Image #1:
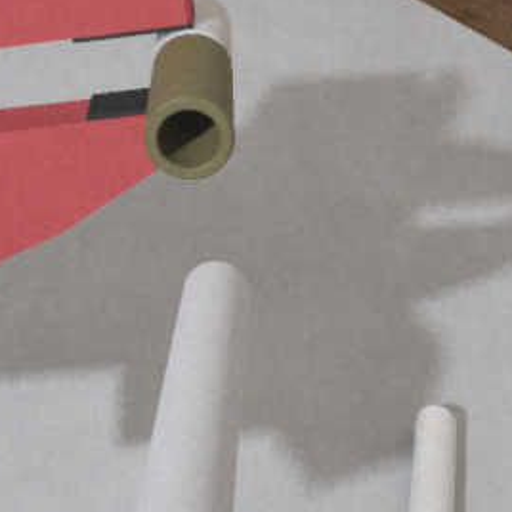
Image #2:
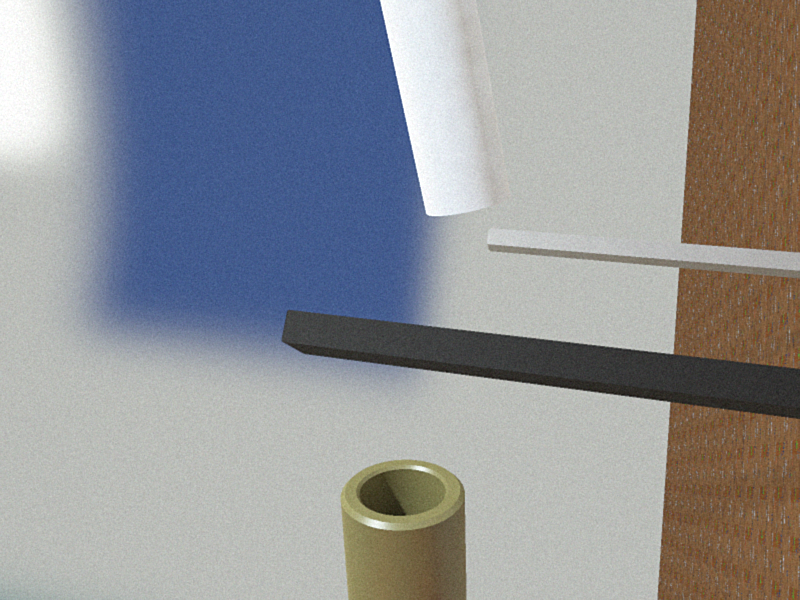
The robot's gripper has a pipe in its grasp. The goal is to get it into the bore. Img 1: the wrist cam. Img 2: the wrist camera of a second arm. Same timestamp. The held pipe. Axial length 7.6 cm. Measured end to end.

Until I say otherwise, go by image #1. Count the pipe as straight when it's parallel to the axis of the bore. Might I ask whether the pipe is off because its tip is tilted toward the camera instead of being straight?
No
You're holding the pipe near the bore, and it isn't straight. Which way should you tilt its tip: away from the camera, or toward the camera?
toward
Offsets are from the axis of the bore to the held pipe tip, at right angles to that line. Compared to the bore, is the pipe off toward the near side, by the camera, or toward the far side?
Toward the far side, 5.7 mm.
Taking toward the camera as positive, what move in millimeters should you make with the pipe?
5.7 mm
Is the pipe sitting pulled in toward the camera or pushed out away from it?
Pushed out away from the camera, 5.7 mm.
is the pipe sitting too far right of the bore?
yes
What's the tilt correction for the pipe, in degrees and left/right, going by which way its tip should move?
3° left
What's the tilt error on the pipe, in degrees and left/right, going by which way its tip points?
3° right
